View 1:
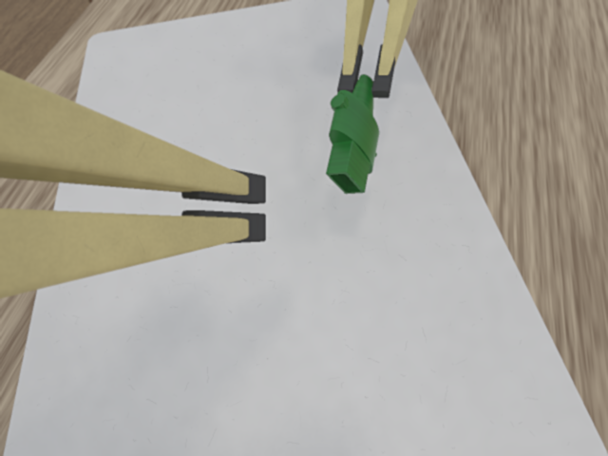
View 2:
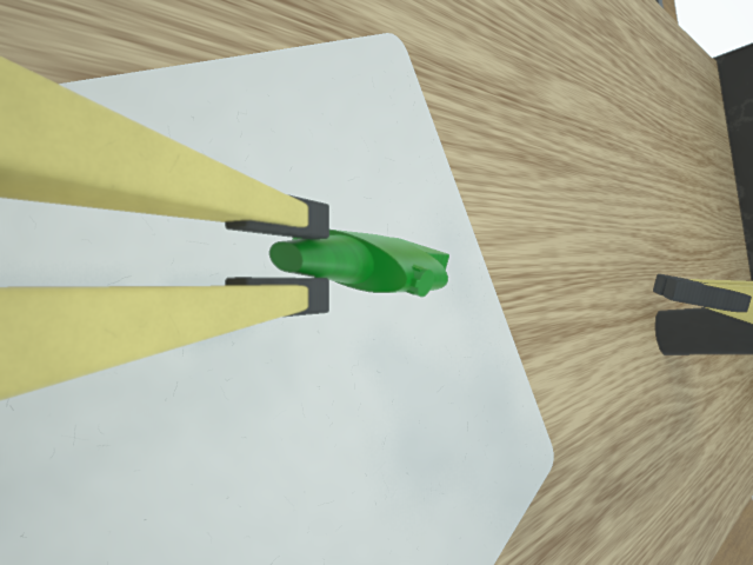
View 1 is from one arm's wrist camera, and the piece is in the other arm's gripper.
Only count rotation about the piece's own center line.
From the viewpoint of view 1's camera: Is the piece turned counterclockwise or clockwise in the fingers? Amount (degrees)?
18 deg counterclockwise
